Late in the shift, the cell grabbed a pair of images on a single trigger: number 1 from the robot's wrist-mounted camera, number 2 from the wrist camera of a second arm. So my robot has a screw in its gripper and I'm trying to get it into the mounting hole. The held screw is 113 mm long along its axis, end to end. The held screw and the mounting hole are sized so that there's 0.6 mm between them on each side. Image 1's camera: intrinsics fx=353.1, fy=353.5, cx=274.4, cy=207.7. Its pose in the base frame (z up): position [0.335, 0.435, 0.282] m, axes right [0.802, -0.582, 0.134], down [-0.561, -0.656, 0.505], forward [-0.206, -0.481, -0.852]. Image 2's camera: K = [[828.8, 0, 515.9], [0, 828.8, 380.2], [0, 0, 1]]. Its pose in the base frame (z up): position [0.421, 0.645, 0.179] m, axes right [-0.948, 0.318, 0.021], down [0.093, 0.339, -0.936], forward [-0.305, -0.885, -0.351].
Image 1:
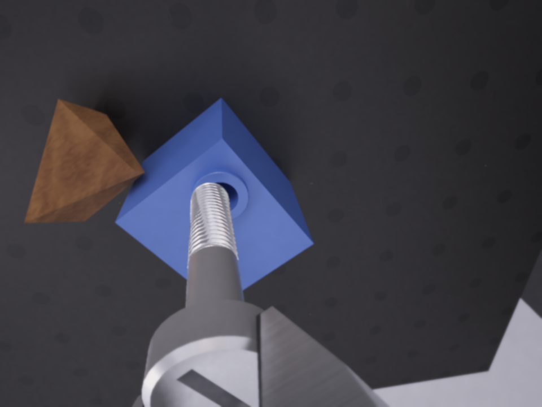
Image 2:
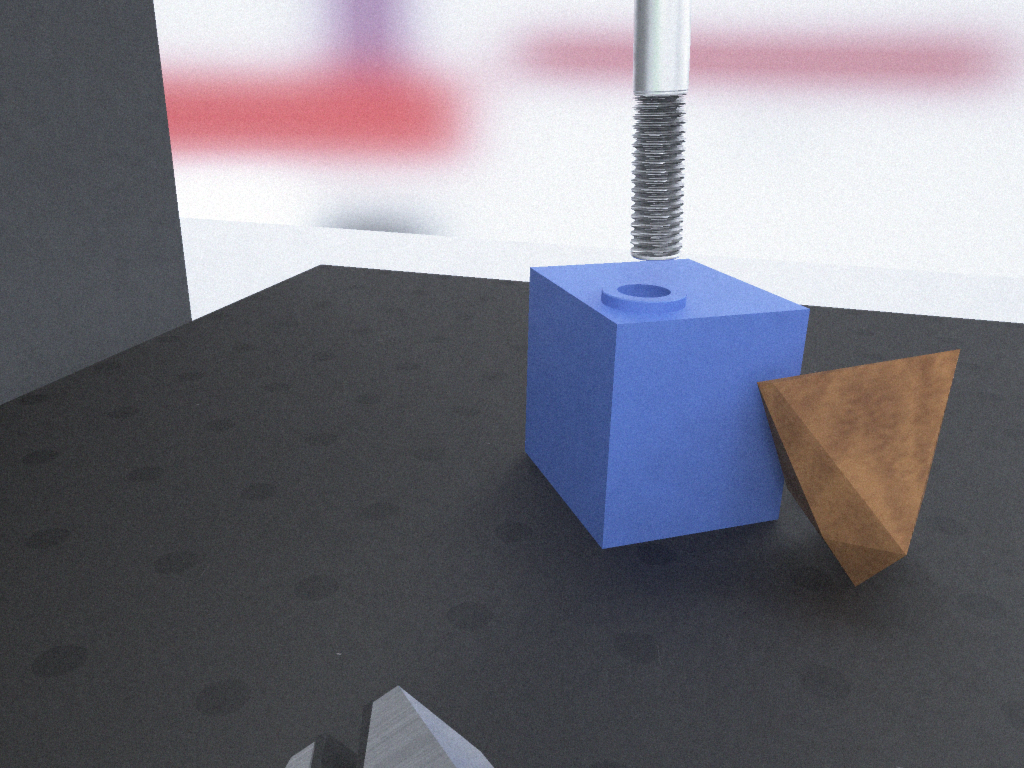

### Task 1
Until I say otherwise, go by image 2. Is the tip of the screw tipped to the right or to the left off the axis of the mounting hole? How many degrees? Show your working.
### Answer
Tip at [655, 255]
50 mm back along its center line: [659, 117]
If it were straight, that would be at [667, 116]
The difference has a component of 7.5 px to the left
At about 2.84 px/mm, that's 7.5 / 2.84 = 2.6 mm
Its back end leans asin(2.6 / 50) = 3° that way, so its tip points to the right
Final answer: right, 3°
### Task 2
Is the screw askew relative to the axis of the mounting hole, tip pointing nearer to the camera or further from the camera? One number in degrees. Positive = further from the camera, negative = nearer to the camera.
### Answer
2
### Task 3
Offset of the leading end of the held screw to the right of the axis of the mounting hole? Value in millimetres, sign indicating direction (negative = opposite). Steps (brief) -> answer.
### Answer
Tip at [655, 255], mounting hole at [643, 290]
Gap along the axis ≈ 16.3 mm
Pushed straight in, it lands at [652, 297]
Its miss has a component of 9.1 px to the right
Scale that way ≈ 2.59 px/mm
Offset = 9.1 / 2.59 = 3.5 mm
Final answer: 3.5
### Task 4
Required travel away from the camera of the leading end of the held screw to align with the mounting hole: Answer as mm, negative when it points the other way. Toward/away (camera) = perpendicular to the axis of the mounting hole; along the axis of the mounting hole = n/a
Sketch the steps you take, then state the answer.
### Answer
Image 2: tip at [655, 255], mounting hole at [643, 290]
Image 1: tip at [210, 198], mounting hole at [220, 198]
Let g be the gap along the axis, d the offset away from image 2's camera, and s the offset to the right in image 2
s ≈ 3.5 mm
In image 2 it looks 13.5 mm out along the axis: 0.97 g + 0.24 d = 13.5
In image 1 it looks 0.2 mm out along the axis: 0.48 g + 0.86 d + 0.18 s = 0.2
Solving: g = 16.3 mm, d = -9.6 mm
Final answer: 9.6
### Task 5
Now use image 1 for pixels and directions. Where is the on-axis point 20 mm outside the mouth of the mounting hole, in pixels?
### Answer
[220, 216]
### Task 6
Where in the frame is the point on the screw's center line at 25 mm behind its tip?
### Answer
[211, 222]
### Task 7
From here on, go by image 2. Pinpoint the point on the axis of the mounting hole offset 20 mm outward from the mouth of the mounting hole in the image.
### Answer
[647, 240]
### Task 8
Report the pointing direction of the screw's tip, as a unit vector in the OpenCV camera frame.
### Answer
[0.04, 0.93, 0.37]
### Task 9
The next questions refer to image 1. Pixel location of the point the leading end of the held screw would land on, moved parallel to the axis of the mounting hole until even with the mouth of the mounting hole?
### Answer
[210, 185]
